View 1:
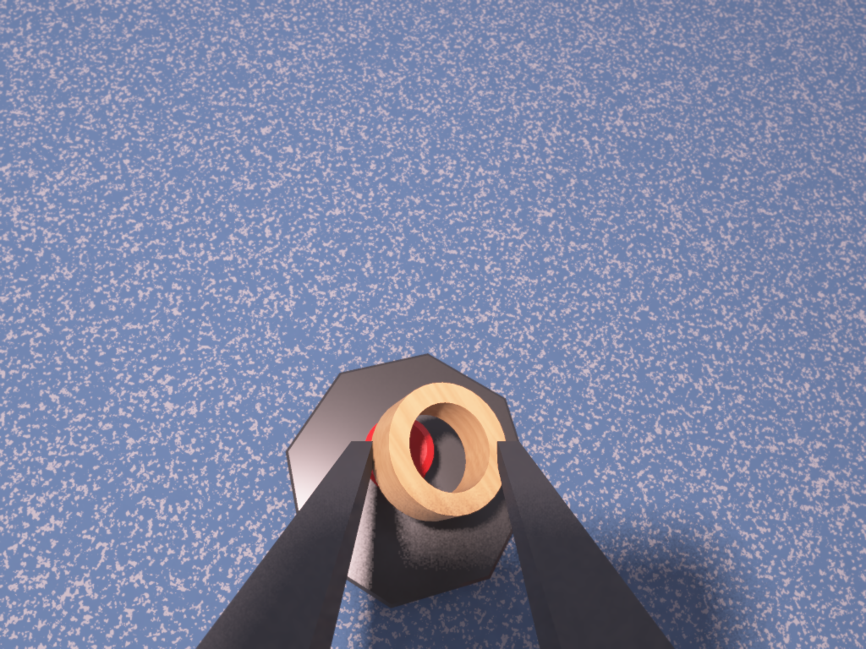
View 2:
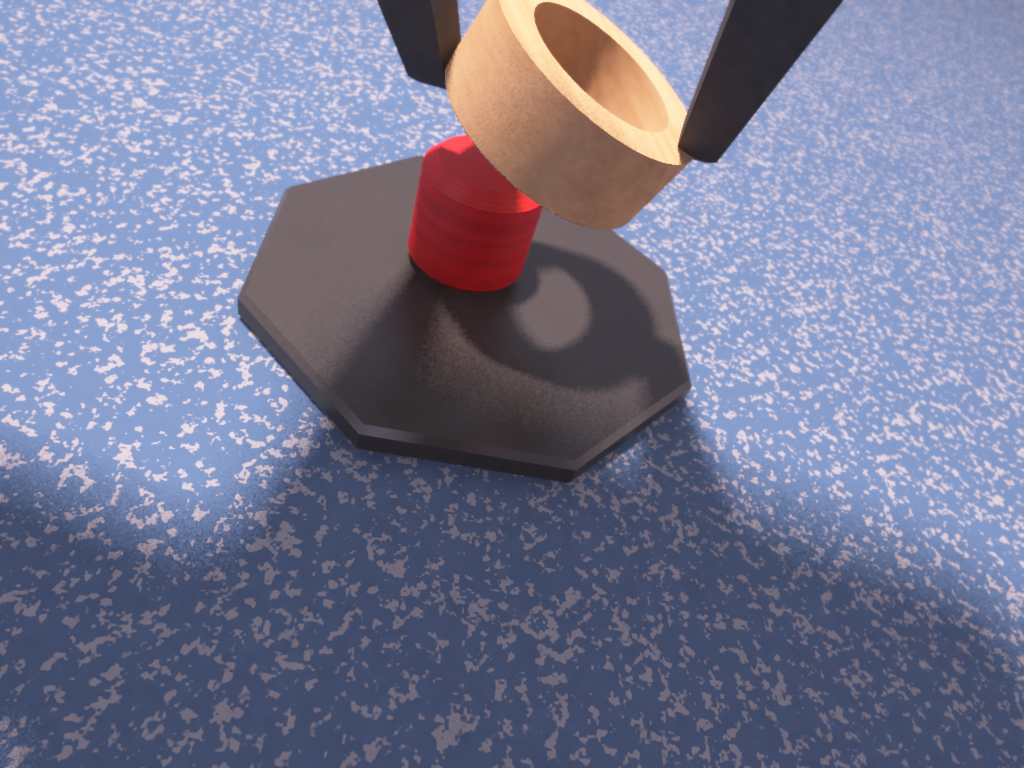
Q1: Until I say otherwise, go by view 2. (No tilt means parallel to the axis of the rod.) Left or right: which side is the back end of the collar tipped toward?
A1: Right
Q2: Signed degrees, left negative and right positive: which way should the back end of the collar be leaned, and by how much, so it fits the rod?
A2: -21°
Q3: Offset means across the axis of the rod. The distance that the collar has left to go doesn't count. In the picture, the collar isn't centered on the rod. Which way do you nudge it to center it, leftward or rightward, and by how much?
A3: Leftward, 6.6 mm
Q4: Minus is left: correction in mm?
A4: -6.6 mm
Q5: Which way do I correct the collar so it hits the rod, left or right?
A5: left
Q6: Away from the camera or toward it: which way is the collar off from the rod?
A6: toward
